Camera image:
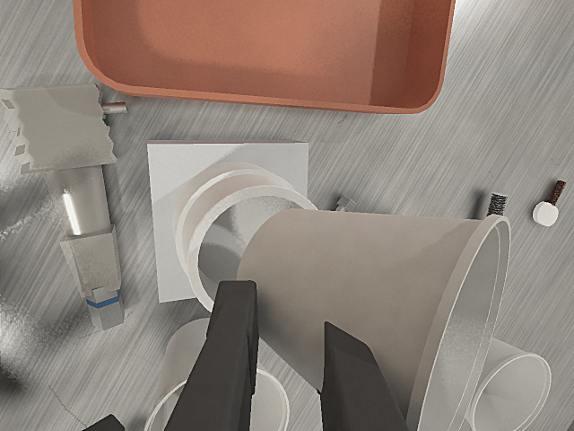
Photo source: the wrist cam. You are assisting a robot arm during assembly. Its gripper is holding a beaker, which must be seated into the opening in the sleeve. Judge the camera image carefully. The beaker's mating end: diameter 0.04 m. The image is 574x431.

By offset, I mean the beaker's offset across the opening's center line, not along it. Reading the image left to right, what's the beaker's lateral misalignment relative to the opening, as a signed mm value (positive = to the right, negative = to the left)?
+3.2 mm
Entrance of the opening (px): (263, 258)
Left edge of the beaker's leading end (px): (234, 294)
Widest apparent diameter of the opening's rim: 129 px
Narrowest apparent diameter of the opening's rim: 115 px
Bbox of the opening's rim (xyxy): [198, 195, 321, 316]
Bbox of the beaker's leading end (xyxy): [235, 208, 319, 331]
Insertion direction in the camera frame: [-0.33, -0.24, 0.91]
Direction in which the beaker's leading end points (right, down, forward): [-0.76, -0.21, 0.62]
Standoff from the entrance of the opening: 10.8 mm
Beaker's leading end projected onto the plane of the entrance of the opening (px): (272, 258)
